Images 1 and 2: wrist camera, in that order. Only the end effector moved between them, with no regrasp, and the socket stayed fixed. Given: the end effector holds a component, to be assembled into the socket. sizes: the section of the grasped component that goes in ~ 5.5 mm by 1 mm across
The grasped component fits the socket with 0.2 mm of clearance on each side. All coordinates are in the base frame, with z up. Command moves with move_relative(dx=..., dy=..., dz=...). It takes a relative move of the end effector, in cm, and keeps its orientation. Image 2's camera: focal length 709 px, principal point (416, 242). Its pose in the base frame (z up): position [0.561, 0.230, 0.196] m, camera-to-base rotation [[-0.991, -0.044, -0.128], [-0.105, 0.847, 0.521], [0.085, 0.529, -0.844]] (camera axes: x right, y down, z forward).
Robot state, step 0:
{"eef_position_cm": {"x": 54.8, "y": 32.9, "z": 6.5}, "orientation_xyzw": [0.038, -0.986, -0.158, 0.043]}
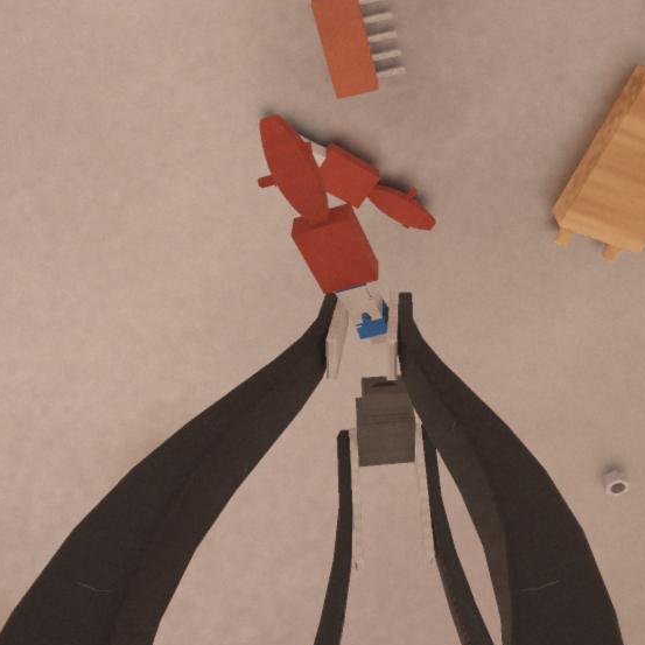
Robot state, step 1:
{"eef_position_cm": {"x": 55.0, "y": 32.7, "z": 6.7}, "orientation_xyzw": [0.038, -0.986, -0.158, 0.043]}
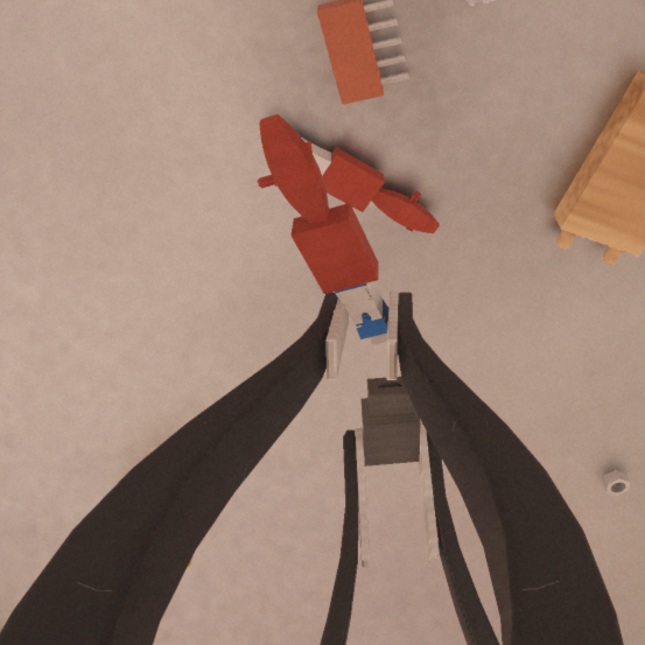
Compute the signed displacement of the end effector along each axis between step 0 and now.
{"x": 0.2, "y": -0.2, "z": 0.2}
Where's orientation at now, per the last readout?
[0.038, -0.986, -0.158, 0.043]
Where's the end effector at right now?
{"x": 55.0, "y": 32.7, "z": 6.7}
